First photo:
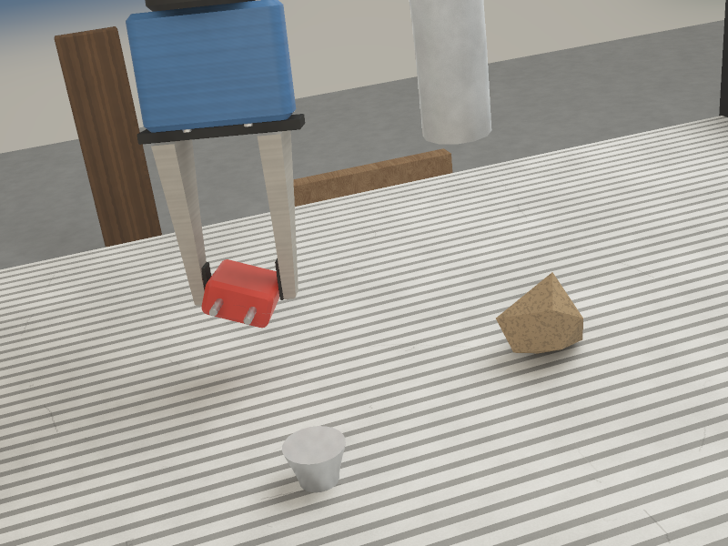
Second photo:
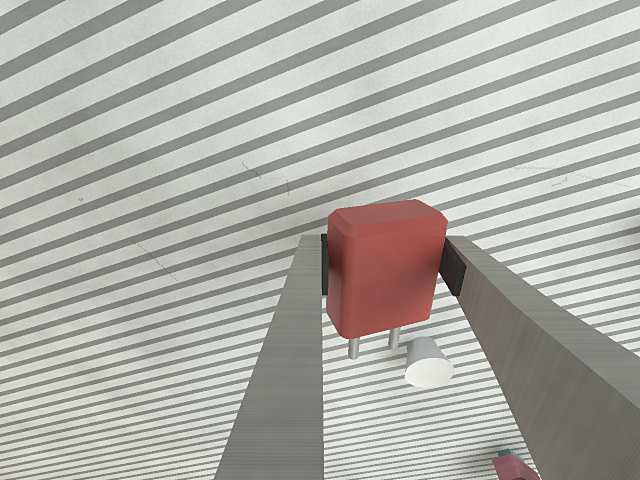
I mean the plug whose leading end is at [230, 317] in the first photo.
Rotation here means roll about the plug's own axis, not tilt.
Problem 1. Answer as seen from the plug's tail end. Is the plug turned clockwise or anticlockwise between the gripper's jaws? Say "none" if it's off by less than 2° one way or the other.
Anticlockwise
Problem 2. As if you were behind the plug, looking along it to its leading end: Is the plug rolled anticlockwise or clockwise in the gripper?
Anticlockwise
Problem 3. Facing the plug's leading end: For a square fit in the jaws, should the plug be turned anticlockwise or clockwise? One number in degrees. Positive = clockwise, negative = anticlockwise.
-19
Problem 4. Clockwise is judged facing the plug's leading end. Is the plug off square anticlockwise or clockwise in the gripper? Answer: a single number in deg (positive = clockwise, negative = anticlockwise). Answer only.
19
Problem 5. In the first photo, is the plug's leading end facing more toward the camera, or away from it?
Toward
